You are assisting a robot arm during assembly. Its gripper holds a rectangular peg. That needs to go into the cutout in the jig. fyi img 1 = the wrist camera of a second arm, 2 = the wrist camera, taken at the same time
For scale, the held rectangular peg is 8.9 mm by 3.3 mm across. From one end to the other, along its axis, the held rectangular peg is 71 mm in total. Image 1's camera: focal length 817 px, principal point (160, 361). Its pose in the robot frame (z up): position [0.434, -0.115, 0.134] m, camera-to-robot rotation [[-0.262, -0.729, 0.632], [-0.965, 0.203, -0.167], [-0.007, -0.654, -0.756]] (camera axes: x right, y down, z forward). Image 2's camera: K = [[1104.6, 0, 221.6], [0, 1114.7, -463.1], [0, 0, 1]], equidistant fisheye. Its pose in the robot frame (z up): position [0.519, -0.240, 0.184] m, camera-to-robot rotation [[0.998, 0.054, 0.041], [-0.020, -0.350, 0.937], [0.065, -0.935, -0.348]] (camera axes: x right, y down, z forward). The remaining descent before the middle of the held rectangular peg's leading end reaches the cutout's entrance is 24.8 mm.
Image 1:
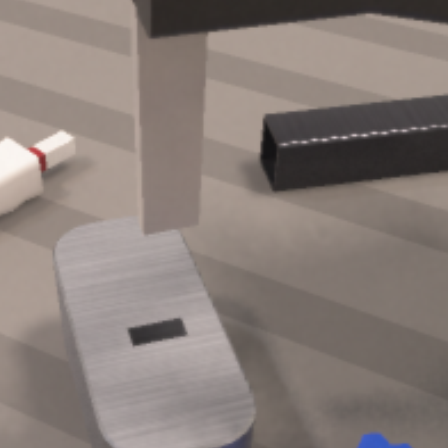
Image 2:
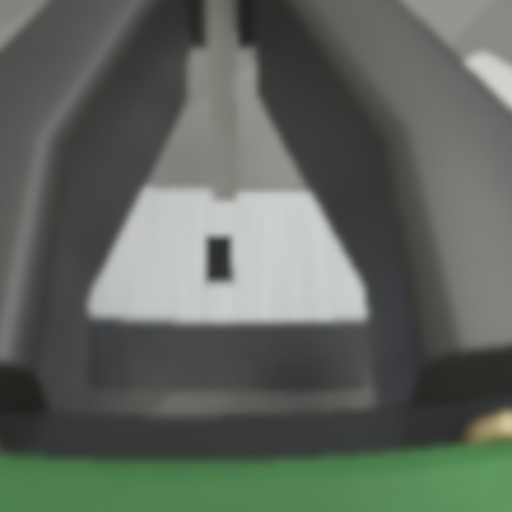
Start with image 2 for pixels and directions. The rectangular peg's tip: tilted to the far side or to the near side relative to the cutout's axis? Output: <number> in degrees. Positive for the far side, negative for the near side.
-1

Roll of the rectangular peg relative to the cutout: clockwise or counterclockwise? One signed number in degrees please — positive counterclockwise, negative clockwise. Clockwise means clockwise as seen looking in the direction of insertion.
0

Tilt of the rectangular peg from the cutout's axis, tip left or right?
right

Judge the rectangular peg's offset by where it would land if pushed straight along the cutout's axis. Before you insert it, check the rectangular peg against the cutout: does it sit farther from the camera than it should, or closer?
Closer
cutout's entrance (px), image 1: (157, 331)
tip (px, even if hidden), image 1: (168, 225)
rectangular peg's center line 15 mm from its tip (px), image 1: (168, 149)
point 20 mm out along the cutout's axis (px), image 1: (156, 247)
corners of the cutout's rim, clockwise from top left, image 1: (126, 328), (181, 317), (188, 335), (133, 346)
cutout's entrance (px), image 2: (219, 259)
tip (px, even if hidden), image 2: (224, 179)
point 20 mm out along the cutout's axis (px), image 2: (227, 189)
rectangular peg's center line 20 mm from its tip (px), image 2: (222, 89)
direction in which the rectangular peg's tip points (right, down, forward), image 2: [0.01, 0.94, 0.33]
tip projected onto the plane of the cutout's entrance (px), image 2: (214, 268)
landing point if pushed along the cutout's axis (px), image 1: (168, 333)
